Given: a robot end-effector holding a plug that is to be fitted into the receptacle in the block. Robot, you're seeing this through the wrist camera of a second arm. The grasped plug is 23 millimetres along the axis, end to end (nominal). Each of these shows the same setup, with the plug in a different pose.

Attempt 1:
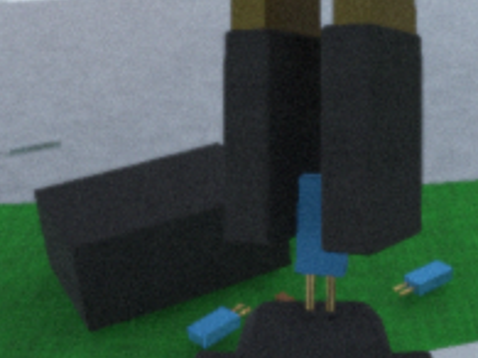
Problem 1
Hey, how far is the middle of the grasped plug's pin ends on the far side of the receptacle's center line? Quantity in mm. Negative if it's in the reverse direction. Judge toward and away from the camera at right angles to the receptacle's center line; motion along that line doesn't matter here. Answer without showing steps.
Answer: +4.8
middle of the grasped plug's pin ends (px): (319, 309)
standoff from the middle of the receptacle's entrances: 0.3 mm

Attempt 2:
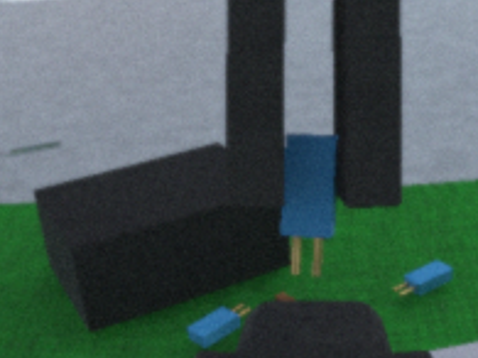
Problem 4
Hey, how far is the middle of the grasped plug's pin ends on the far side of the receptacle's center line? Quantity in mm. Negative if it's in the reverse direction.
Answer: +1.3
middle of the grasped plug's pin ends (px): (306, 274)
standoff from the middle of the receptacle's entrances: 7.1 mm

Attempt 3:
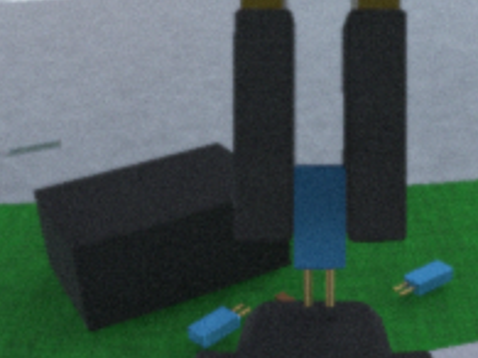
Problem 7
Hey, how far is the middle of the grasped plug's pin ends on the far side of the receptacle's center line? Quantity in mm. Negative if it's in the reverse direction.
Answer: 0.0
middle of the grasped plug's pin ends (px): (319, 305)
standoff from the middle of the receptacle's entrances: 2.3 mm

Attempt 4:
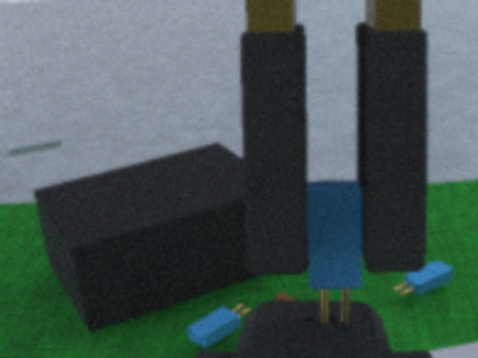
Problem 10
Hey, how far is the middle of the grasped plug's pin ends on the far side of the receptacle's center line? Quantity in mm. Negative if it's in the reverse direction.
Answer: -2.4
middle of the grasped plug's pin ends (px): (335, 321)
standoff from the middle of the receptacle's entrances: 0.3 mm

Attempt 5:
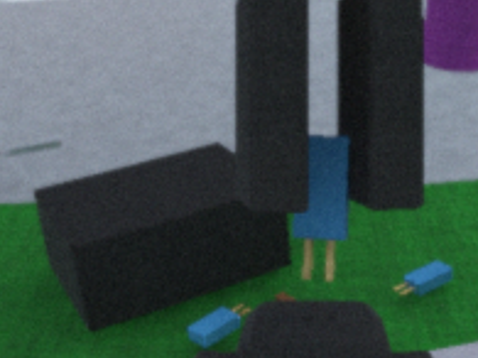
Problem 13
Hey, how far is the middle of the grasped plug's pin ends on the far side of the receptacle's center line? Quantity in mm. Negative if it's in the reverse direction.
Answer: -2.3
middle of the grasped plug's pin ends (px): (317, 279)
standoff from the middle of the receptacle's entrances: 7.1 mm

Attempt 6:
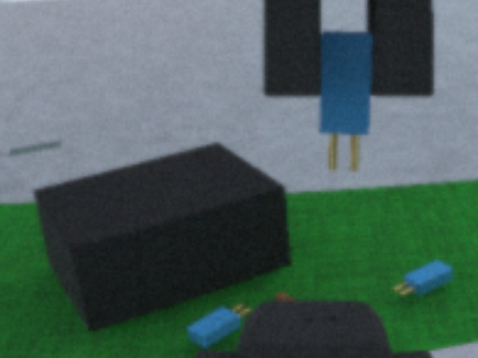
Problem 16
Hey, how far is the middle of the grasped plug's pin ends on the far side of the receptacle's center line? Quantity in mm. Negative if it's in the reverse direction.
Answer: +5.2
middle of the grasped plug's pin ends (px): (343, 170)
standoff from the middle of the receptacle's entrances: 23.7 mm
